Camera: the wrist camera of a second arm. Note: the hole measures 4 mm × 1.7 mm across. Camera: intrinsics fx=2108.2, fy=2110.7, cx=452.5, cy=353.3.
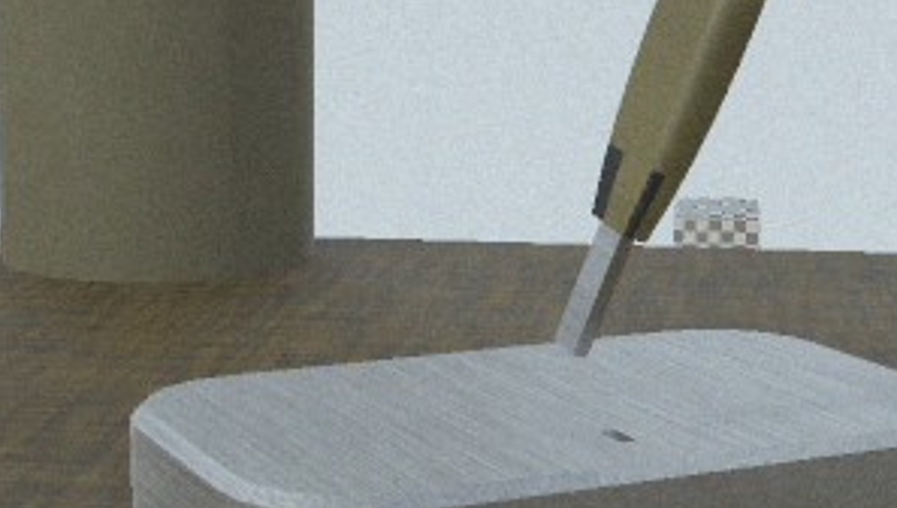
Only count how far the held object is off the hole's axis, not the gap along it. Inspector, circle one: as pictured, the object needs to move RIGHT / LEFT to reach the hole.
Right
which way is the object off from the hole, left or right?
left
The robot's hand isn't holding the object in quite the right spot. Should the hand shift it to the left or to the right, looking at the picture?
It should shift it to the right.
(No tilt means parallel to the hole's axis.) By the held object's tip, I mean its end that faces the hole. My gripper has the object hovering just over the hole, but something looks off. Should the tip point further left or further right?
Further right.
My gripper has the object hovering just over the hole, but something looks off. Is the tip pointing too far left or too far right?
Too far left.
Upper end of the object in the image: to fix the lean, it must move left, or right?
left
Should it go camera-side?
No.
